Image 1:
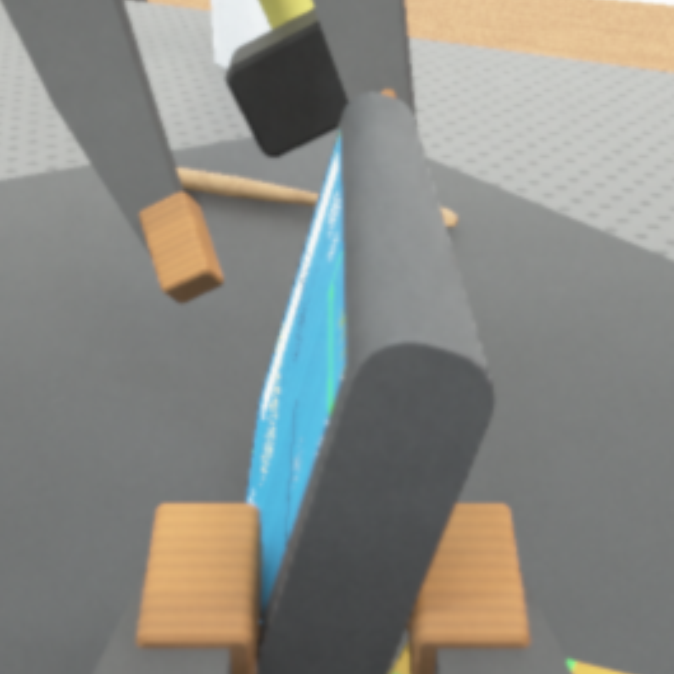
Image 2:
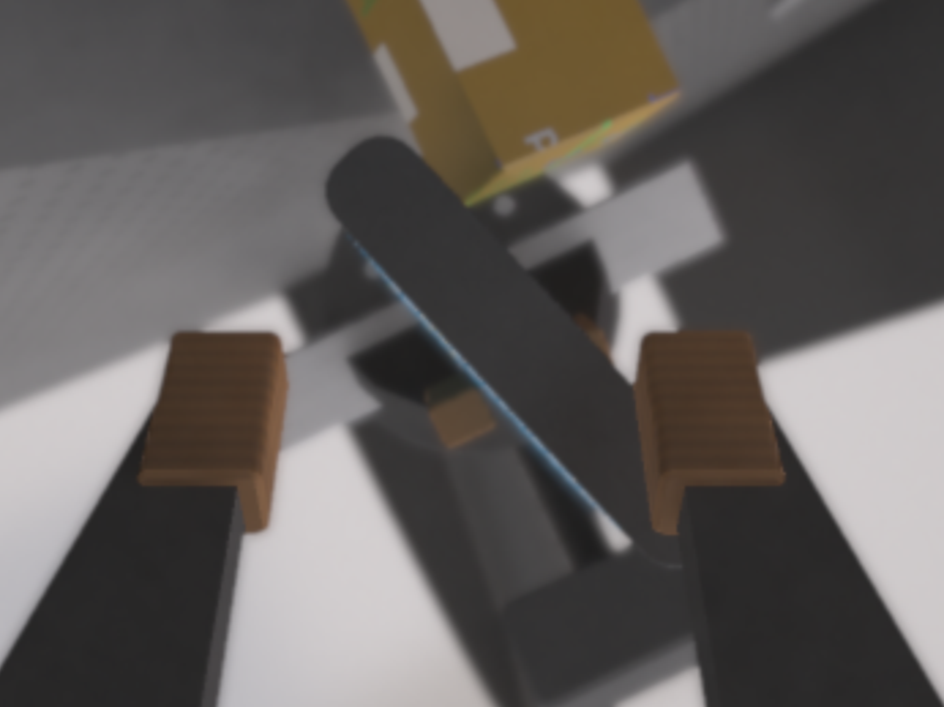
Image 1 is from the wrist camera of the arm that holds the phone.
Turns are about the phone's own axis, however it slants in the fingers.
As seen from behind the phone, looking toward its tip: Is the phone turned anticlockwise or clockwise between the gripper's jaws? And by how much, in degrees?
clockwise, 16.7 degrees
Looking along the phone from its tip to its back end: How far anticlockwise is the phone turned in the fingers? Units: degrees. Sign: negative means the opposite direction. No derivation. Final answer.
+16.7
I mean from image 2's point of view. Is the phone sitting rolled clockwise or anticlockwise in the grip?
anticlockwise
